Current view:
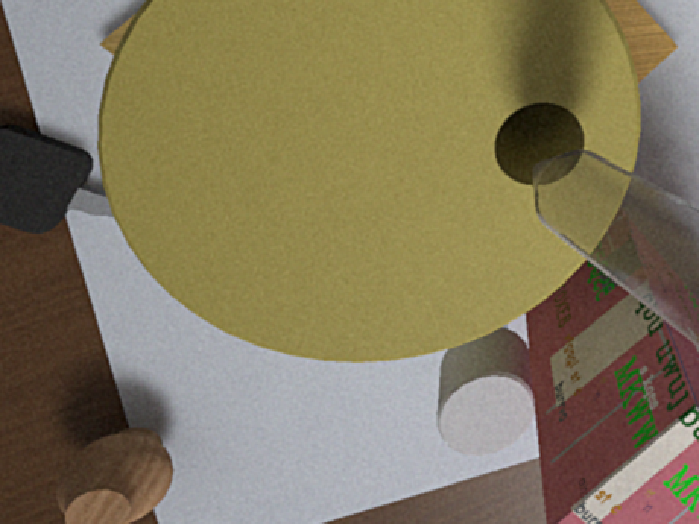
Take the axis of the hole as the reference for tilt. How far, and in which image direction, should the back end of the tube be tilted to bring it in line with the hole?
21° to the left
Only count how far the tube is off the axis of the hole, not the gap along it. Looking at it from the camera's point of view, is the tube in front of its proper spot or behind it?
behind
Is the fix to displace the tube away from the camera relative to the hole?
No
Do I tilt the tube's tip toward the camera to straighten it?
Yes.
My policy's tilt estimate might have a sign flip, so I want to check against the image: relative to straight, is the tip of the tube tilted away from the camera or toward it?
The tip is tilted away from the camera.
